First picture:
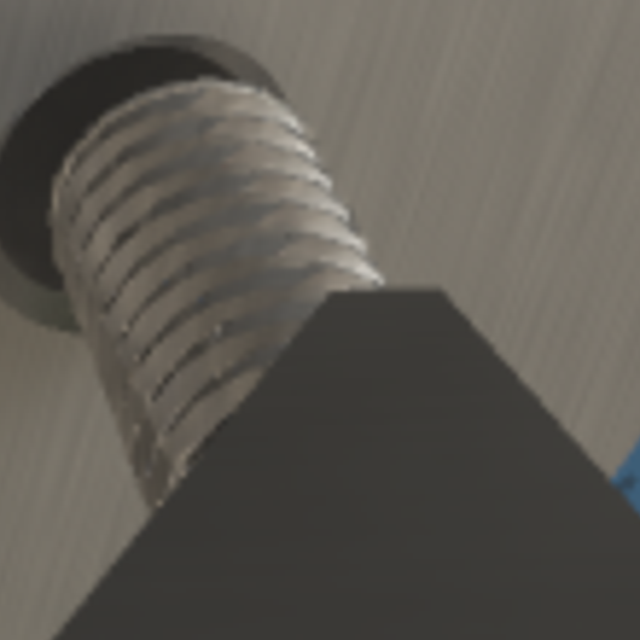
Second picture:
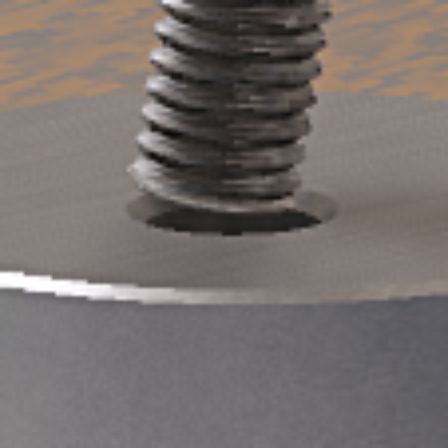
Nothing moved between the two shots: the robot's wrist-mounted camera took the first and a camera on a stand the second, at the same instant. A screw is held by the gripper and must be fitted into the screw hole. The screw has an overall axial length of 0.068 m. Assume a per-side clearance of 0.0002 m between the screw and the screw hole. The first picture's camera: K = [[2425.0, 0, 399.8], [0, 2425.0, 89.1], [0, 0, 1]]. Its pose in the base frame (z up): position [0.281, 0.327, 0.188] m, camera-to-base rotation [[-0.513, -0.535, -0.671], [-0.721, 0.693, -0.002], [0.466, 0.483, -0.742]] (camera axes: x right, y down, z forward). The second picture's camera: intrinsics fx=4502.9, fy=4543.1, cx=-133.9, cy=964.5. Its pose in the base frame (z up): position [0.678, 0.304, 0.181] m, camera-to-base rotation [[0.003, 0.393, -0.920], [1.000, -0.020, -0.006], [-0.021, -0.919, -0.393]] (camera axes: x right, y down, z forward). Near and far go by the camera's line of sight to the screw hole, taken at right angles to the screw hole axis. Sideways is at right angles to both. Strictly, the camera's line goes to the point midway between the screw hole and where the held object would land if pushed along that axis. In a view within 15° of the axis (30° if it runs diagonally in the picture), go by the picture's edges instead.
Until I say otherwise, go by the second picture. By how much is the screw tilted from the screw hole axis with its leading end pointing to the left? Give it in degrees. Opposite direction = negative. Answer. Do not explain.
9

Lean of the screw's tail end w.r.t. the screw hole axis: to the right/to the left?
right

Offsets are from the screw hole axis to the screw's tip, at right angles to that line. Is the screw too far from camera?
Yes
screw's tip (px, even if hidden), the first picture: (182, 188)
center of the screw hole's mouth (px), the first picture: (138, 188)
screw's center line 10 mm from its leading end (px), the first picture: (221, 278)
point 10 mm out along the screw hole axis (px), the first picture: (195, 265)
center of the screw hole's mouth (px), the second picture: (233, 208)
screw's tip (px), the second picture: (212, 191)
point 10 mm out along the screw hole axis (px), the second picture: (234, 120)
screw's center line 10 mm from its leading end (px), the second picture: (227, 105)
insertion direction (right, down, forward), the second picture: [0.02, 0.92, 0.39]
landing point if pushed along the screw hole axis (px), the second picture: (212, 205)
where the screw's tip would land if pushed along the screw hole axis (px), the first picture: (173, 176)
